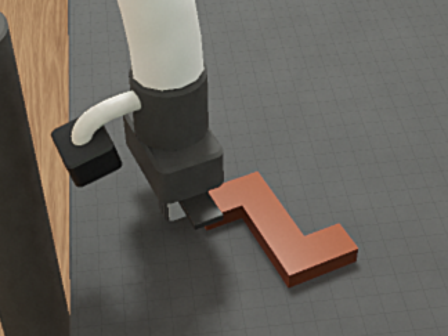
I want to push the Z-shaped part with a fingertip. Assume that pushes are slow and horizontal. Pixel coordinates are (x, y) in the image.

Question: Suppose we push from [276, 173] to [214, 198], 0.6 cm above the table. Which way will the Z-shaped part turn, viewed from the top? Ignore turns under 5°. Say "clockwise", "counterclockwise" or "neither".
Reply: counterclockwise
